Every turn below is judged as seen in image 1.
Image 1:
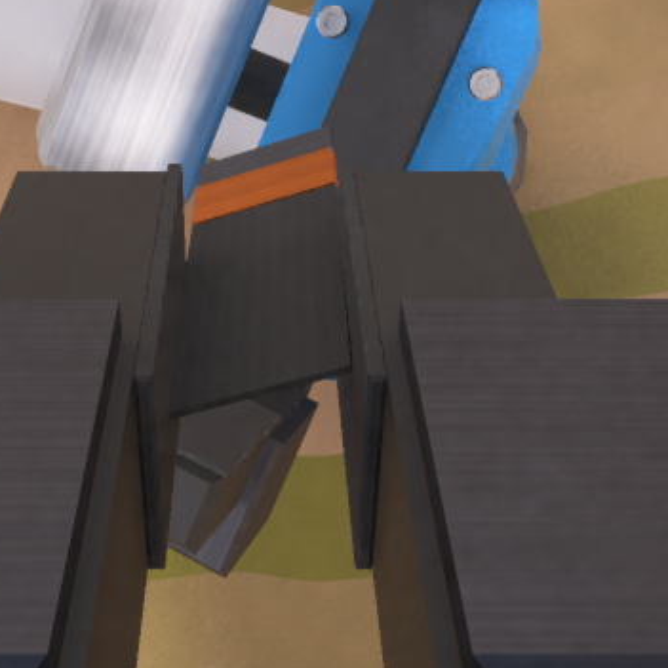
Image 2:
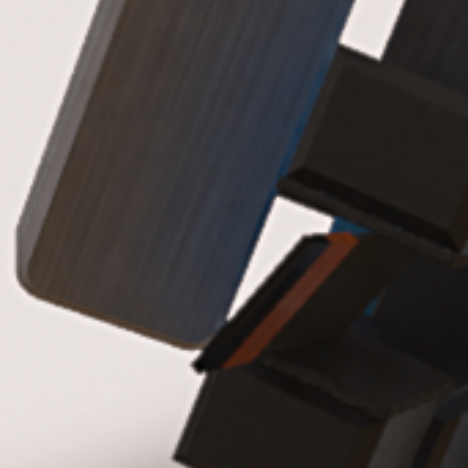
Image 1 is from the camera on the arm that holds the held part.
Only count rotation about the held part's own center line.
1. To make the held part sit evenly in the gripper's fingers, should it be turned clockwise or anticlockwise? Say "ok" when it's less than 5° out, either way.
Clockwise
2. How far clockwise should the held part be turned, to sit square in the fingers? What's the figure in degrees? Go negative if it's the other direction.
19.6
